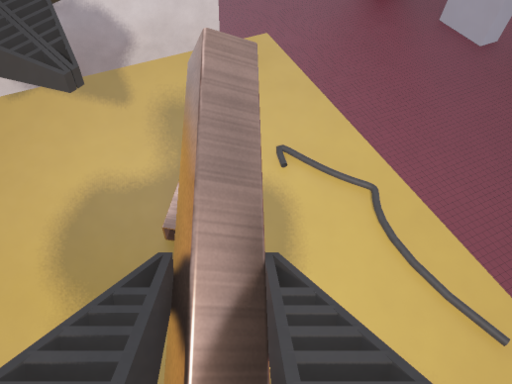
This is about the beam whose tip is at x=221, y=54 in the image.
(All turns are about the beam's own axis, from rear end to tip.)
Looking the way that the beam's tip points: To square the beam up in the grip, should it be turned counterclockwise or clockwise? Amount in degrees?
22.4 degrees counterclockwise

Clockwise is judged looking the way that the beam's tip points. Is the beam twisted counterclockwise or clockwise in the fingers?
Clockwise

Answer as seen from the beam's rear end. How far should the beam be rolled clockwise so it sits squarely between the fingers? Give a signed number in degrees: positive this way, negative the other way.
-22.4
